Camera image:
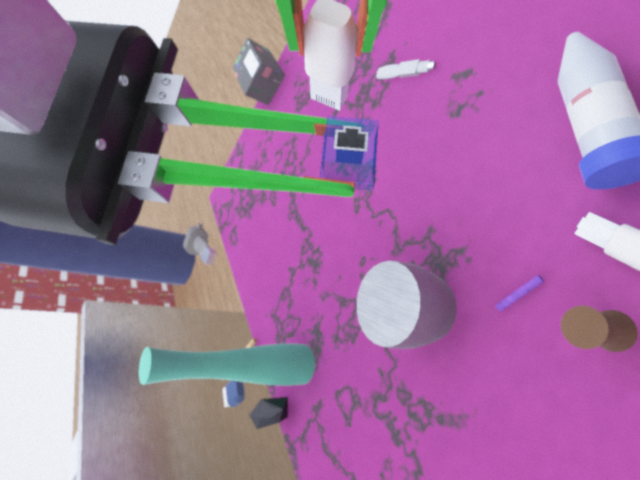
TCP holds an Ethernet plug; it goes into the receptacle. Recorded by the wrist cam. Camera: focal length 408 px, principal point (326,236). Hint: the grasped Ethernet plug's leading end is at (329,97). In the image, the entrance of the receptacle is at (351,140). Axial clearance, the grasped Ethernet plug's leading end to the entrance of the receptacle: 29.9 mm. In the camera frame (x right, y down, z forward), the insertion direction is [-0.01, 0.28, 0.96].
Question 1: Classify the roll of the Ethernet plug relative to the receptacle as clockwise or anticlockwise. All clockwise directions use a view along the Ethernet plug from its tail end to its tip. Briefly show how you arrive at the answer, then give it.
Across its tip, its midline runs from (314,91) to (343,103)
Matched to the receptacle, that would run from (313,96) to (345,98)
So it's rolled about 21° clockwise
Answer: clockwise
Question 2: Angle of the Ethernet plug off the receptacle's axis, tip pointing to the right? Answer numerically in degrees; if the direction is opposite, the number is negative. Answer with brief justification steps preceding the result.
Tip at (329,97)
30 mm back along its center line: (330,36)
If it were straight, that would be at (330,36)
The difference has a component of 0.0 px to the right
At about 3.39 px/mm, that's 0.0 / 3.39 = 0.0 mm
Its tail end leans asin(0.0 / 30) = 0° that way
Answer: 0
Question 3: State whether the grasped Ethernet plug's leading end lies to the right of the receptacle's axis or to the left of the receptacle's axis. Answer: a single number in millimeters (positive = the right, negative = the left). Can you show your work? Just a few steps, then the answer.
Tip at (329,97), receptacle at (351,140)
Gap along the axis ≈ 29.9 mm
Pushed straight in, it lands at (328,138)
Its miss has a component of 22.9 px to the left
Scale that way ≈ 2.3 px/mm
Offset = 22.9 / 2.3 = 10.0 mm
Answer: -10.0
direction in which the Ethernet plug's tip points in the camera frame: [-0.01, 0.28, 0.96]
